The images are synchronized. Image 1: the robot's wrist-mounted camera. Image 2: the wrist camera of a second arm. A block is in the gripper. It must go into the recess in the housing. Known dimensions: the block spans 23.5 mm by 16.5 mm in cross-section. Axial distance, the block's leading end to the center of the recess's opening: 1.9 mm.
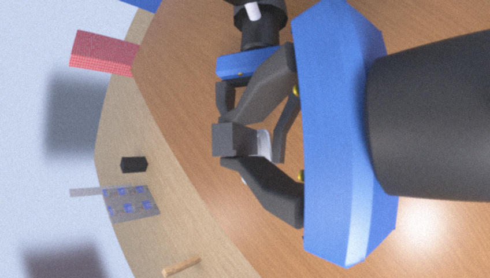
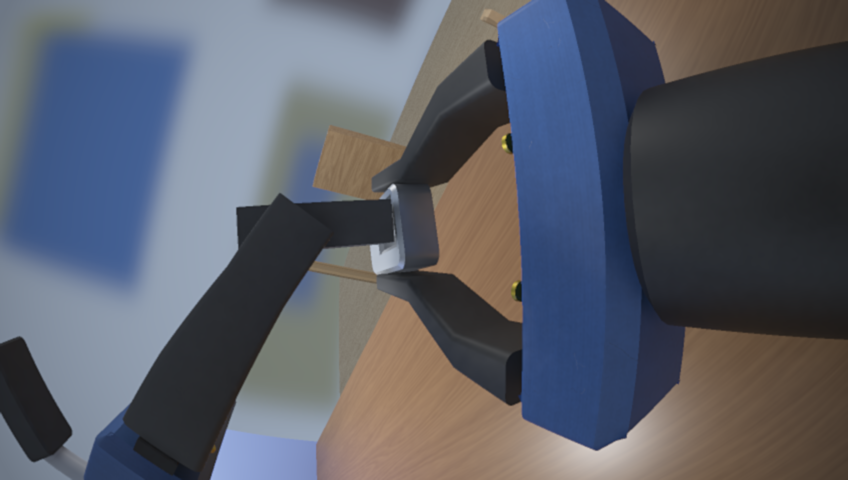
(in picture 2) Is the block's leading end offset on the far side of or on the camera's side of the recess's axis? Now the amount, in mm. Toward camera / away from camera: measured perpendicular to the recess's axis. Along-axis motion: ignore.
Camera's side, 6.7 mm
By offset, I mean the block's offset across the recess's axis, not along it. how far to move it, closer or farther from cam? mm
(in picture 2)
farther, 6.7 mm
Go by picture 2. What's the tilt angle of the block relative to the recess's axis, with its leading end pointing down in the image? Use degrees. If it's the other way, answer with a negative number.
0
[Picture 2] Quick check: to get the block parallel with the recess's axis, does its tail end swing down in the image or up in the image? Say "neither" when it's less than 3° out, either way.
neither
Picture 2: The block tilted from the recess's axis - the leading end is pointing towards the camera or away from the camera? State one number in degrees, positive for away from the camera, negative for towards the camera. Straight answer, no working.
2
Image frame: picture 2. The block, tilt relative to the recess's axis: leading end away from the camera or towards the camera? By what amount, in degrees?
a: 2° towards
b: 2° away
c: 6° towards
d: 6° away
b
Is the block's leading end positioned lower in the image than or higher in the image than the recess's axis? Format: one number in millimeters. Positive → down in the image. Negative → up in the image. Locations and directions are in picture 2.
-1.4
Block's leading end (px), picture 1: (249, 142)
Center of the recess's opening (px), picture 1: (251, 149)
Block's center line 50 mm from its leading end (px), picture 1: (226, 140)
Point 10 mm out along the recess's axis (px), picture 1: (247, 150)
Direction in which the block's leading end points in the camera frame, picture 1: [0.35, 0.06, 0.93]
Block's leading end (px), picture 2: (384, 223)
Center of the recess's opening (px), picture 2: (384, 226)
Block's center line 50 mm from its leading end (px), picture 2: (260, 231)
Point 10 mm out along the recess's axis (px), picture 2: (361, 228)
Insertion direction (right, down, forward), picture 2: [0.93, -0.07, 0.37]
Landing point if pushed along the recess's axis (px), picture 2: (388, 223)
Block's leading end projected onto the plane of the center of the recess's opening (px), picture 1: (250, 142)
